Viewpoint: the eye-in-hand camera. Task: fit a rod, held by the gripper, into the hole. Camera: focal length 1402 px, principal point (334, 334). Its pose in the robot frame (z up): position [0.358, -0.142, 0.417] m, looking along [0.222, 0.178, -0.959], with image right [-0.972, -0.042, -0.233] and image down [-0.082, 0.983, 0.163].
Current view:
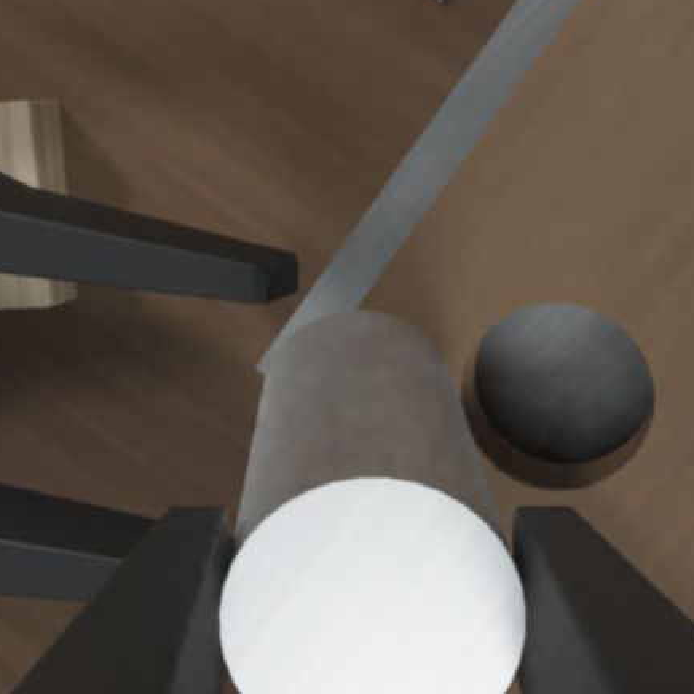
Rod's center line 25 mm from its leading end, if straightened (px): (317, 446)
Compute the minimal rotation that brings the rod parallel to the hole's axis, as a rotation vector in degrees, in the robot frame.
[2, 14, 0]
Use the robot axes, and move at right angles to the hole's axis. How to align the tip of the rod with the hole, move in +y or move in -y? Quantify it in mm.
1 mm -y
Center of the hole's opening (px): (556, 398)
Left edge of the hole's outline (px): (460, 393)
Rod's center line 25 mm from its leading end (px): (362, 457)
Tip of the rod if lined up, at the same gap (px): (549, 414)
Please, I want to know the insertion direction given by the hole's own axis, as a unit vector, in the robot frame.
[0.00, 0.00, -1.00]
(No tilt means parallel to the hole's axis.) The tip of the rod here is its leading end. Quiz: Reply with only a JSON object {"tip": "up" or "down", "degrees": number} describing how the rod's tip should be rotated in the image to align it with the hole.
{"tip": "down", "degrees": 3}
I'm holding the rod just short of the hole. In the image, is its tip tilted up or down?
Up
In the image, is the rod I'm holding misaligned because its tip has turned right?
No
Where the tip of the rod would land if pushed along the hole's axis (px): (374, 390)
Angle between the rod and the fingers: 0°
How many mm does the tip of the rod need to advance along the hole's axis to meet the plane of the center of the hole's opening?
Hard to tell when looking along the axis: probably 8 to 30 mm. A look from the side would settle it.
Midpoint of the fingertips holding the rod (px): (369, 576)
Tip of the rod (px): (359, 405)
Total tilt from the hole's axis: 14°
